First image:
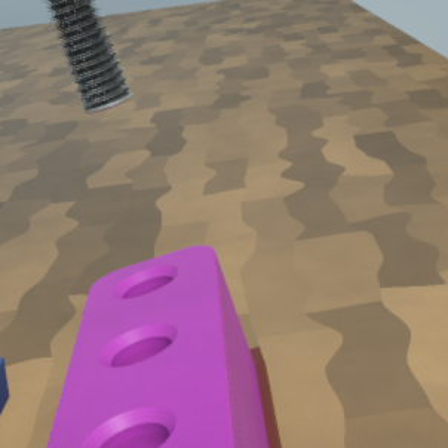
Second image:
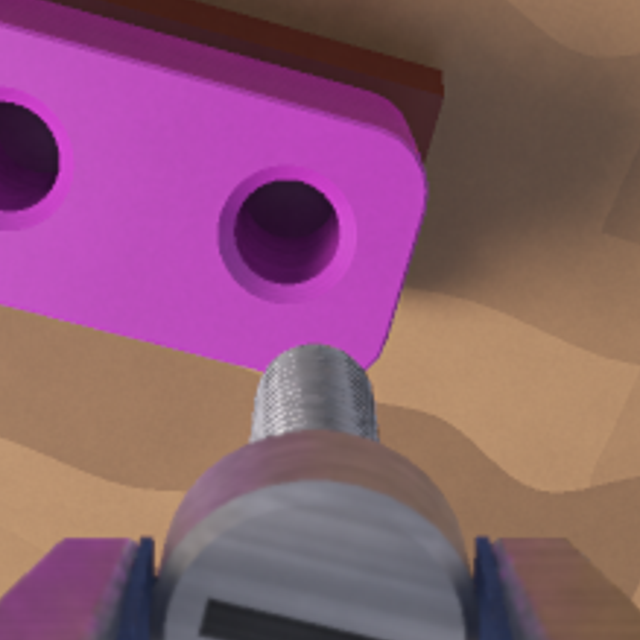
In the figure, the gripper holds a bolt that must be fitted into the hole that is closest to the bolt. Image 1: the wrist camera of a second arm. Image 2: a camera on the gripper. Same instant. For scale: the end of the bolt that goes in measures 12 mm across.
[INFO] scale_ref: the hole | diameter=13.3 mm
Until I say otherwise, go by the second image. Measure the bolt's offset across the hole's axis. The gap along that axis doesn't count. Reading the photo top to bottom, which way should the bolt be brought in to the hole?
Toward the top
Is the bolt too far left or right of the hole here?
right
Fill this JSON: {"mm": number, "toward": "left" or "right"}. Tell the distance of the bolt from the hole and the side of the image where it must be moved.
{"mm": 3.4, "toward": "left"}
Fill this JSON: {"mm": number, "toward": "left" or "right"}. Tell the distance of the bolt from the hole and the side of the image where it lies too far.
{"mm": 3.4, "toward": "right"}
